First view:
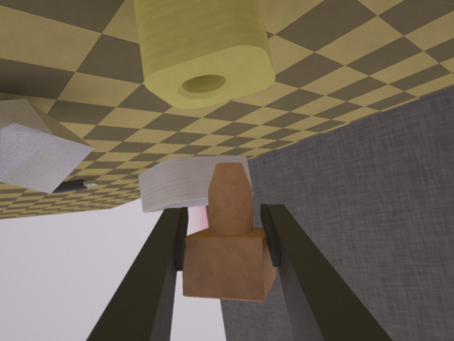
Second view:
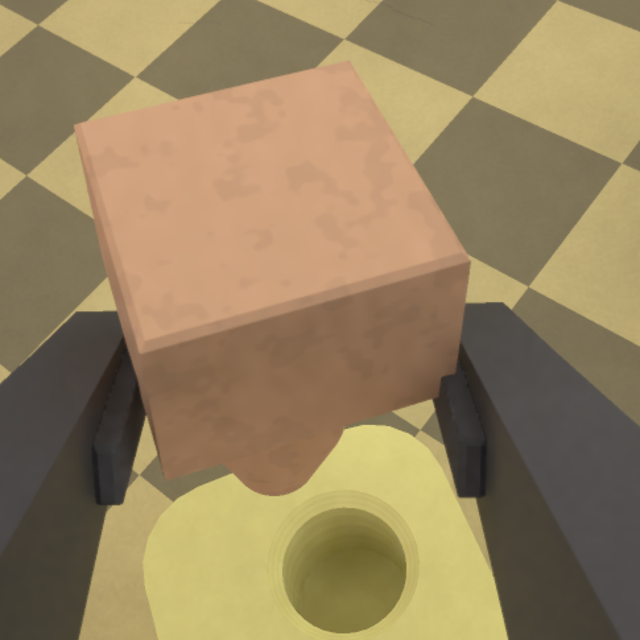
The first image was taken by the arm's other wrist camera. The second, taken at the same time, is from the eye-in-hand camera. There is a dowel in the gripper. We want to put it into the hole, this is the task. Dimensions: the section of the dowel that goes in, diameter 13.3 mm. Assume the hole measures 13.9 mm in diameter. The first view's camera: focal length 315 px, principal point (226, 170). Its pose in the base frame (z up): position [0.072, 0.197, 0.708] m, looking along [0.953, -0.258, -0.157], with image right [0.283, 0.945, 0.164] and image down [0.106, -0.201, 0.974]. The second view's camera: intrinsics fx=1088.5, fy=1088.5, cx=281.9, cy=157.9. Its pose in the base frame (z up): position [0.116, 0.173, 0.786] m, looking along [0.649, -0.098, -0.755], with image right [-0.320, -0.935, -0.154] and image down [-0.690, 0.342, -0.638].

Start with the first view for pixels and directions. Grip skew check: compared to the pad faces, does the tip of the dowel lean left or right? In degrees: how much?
0°
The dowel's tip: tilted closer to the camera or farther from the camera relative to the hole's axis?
Closer
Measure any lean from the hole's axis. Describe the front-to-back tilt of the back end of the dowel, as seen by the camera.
Leaning away from the camera
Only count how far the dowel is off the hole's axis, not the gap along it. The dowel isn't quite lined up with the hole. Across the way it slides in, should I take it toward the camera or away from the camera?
toward
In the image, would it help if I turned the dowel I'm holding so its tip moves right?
No
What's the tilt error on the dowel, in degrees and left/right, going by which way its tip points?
8° right
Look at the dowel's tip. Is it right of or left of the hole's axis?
Right
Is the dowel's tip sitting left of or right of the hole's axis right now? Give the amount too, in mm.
3.5 mm right
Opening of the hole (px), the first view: (204, 87)
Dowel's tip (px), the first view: (229, 163)
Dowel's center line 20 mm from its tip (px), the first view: (231, 230)
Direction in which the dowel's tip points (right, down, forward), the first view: [-0.03, -1.00, 0.06]
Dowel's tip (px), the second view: (274, 457)
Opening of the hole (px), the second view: (342, 563)
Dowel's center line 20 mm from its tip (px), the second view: (267, 327)
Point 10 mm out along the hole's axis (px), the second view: (331, 528)
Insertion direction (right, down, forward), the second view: [0.15, 0.64, 0.75]
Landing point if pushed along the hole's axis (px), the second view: (310, 553)
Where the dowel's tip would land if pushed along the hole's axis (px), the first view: (216, 88)
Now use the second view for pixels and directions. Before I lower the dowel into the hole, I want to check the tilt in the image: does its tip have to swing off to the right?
Yes
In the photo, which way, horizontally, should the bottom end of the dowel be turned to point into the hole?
Right
